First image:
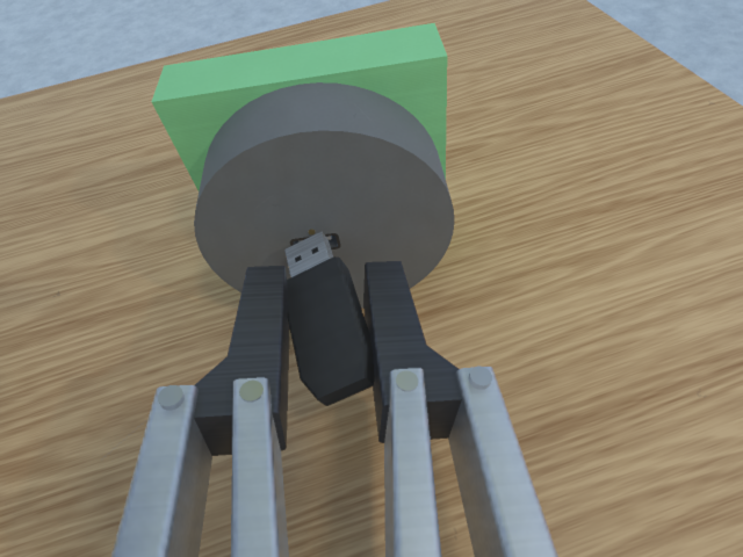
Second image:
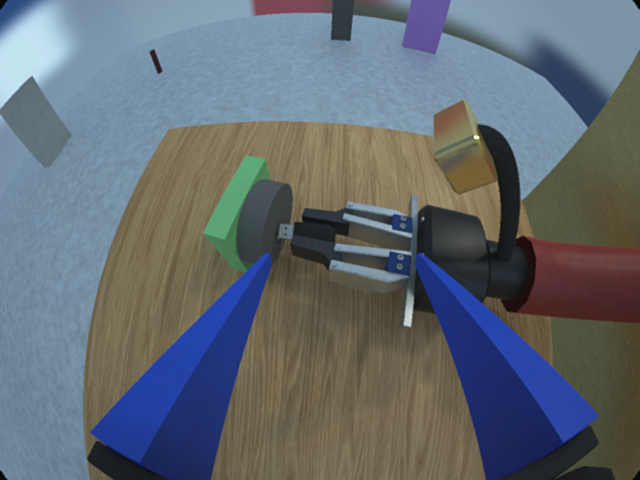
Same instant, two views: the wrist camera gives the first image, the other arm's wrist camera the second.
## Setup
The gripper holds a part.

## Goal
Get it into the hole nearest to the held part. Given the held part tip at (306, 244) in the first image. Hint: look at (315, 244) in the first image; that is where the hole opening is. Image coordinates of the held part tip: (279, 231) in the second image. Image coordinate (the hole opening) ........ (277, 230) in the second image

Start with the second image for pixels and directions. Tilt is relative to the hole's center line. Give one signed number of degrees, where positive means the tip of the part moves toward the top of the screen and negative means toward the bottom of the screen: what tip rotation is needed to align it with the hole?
8.8
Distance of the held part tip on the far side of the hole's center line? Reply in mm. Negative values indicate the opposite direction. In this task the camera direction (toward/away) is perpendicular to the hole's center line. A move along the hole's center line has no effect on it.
-4
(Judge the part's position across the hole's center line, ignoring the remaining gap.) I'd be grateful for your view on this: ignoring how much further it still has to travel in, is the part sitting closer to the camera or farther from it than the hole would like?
closer
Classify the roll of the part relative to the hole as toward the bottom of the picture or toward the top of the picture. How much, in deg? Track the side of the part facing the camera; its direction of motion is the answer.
15.2° down
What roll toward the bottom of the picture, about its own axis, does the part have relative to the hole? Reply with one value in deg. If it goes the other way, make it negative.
15.2
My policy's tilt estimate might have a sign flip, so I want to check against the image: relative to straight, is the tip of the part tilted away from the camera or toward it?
The tip is tilted toward the camera.
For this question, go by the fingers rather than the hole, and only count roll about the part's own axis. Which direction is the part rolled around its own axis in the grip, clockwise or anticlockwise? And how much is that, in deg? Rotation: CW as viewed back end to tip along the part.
24.4° anticlockwise
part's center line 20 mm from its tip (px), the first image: (321, 299)
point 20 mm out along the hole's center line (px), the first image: (317, 298)
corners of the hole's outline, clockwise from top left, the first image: (292, 241), (335, 235), (338, 246), (296, 252)
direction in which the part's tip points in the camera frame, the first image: [-0.27, -0.76, 0.59]
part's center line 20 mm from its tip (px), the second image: (303, 233)
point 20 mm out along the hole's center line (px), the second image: (299, 236)
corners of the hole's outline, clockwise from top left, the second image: (279, 222), (280, 225), (275, 238), (274, 235)
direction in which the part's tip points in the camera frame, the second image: [-1.00, -0.10, 0.00]
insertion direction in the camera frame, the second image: [-0.96, -0.24, 0.10]
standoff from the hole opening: 3 mm
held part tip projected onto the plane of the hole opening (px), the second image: (276, 230)
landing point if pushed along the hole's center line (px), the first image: (306, 236)
